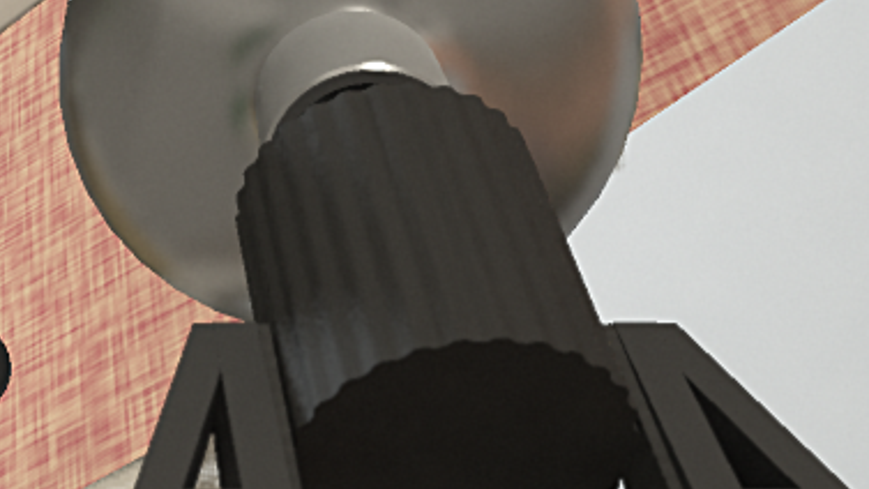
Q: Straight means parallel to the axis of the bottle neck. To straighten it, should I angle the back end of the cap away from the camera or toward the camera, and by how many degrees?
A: Toward the camera, 19.3 degrees
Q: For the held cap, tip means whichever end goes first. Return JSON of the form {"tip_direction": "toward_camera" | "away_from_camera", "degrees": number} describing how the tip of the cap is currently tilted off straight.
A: {"tip_direction": "toward_camera", "degrees": 19.3}
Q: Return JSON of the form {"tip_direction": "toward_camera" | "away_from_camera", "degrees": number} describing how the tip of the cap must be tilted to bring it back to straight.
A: {"tip_direction": "away_from_camera", "degrees": 19.3}
